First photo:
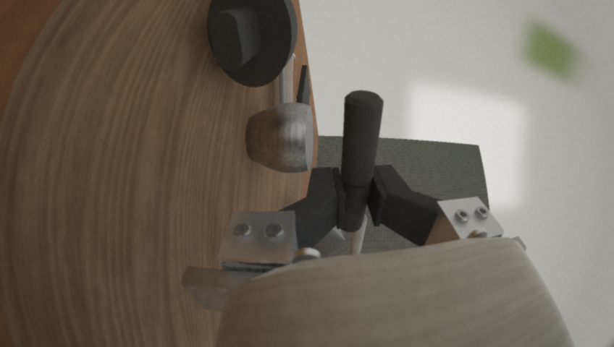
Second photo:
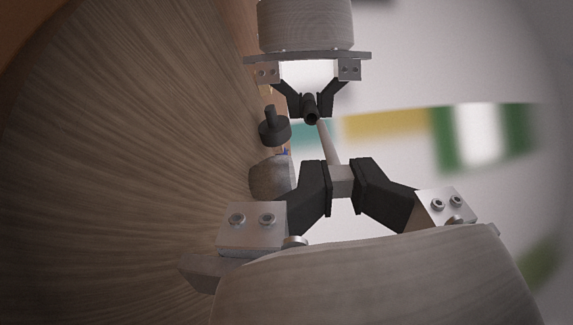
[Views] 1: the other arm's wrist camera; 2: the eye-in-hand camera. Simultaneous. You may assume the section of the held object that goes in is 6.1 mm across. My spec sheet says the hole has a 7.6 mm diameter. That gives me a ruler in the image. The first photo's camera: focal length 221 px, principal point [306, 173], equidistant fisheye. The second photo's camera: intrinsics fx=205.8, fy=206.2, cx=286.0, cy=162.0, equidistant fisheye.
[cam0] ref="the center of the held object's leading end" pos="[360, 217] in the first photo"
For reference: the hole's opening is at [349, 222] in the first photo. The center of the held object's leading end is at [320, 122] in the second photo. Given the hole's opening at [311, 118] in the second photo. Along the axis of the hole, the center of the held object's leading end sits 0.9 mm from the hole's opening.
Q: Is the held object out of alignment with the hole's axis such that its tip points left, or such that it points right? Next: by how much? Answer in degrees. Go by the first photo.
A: Left, 2°
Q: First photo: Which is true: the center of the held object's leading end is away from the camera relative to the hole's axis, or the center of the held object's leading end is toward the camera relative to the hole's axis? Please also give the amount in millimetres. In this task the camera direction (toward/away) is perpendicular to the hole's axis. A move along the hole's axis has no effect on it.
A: Away, 4.9 mm
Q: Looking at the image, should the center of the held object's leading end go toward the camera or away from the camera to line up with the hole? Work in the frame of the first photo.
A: Toward
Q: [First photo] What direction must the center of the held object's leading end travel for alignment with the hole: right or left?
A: Left
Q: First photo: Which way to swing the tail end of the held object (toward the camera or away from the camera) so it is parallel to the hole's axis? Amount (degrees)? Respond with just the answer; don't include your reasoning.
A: 0°
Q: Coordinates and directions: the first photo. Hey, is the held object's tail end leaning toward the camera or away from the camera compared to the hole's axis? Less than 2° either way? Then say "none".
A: none
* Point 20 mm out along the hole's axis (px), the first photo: [345, 245]
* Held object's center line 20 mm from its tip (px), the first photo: [356, 240]
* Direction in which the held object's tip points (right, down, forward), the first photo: [-0.08, -0.77, -0.63]
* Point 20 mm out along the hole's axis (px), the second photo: [313, 129]
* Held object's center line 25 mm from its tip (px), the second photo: [325, 137]
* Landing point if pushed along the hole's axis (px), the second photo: [320, 122]
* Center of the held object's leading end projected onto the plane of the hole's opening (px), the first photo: [361, 215]
